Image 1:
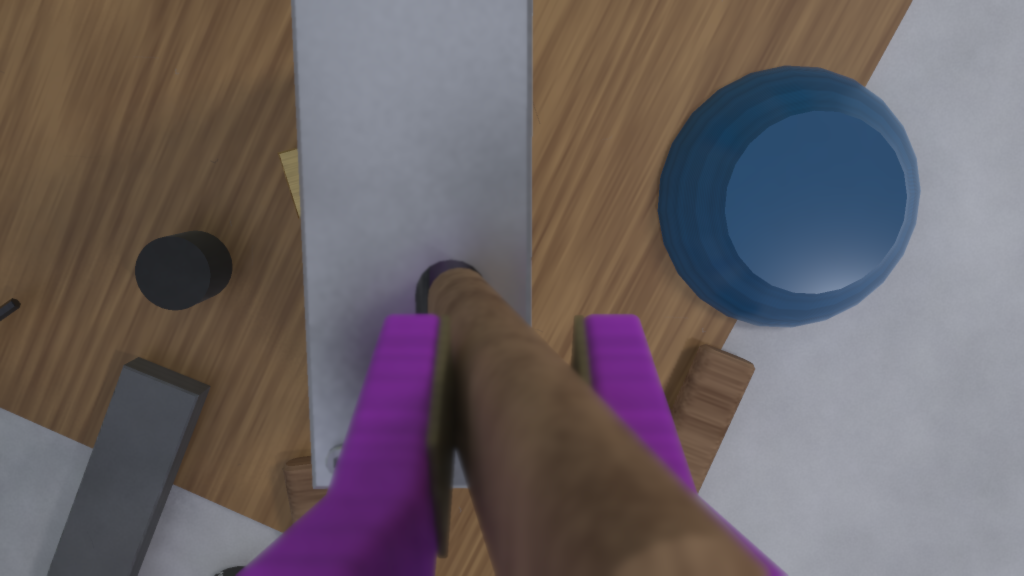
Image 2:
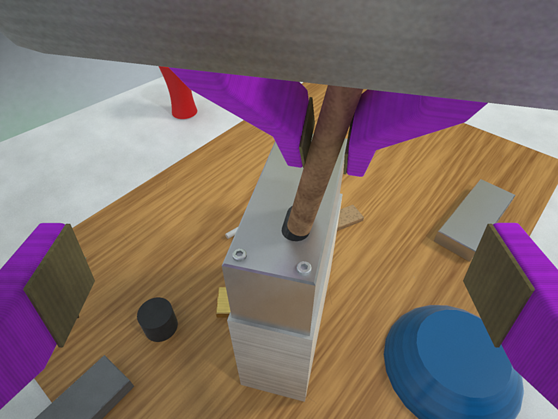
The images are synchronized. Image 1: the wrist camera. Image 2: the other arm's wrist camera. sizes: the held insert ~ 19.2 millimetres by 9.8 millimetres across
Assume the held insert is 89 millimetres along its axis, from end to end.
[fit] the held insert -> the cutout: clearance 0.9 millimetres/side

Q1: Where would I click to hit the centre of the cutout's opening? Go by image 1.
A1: (451, 324)

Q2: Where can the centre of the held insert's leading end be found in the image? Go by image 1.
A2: (458, 326)

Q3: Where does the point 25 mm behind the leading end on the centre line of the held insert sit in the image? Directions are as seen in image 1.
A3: (482, 369)

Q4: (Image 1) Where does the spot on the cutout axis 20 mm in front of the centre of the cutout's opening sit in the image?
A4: (442, 355)

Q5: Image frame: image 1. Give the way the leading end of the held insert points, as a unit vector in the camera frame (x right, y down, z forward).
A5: [-0.19, -0.17, 0.97]

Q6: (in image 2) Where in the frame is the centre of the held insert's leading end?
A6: (301, 219)

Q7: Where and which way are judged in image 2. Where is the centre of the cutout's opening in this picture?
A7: (298, 221)

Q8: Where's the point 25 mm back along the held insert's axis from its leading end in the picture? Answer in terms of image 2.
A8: (315, 177)

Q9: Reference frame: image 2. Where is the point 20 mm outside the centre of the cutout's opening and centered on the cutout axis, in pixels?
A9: (299, 187)

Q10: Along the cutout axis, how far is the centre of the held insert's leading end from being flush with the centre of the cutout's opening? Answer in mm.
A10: 1.8 mm

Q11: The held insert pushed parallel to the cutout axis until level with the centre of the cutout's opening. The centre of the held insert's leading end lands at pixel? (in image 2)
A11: (300, 222)

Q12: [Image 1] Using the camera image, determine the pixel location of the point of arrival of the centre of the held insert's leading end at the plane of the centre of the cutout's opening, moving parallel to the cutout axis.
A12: (459, 324)

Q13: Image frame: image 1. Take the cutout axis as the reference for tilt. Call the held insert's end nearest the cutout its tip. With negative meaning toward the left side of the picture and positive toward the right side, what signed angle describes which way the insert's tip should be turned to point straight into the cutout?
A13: +10°

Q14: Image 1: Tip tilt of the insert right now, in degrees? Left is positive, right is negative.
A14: +10°

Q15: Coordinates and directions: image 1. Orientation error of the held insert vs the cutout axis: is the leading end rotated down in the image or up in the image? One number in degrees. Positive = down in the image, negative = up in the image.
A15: 0

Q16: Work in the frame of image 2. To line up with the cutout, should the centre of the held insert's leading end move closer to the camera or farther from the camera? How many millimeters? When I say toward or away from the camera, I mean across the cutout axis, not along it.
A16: 0.2 mm farther

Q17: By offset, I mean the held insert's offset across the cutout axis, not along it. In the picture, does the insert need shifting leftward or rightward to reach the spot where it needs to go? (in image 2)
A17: It needs shifting leftward.

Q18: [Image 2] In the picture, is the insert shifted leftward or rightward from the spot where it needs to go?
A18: It's shifted rightward.
